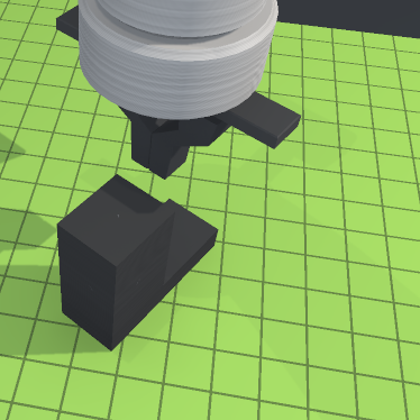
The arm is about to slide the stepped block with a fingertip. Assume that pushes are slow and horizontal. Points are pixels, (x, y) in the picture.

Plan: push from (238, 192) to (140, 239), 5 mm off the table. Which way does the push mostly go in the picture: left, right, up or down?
left

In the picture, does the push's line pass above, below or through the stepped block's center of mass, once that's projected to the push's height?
Above it

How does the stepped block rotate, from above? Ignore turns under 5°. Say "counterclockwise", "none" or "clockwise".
counterclockwise
